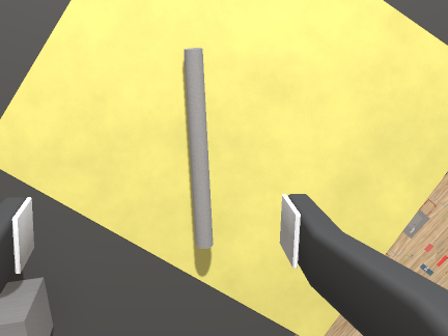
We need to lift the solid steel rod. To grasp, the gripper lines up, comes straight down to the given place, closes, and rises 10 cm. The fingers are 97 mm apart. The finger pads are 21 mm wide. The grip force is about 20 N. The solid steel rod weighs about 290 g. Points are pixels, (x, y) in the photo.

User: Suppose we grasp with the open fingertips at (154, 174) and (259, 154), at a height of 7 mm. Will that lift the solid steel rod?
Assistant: Yes
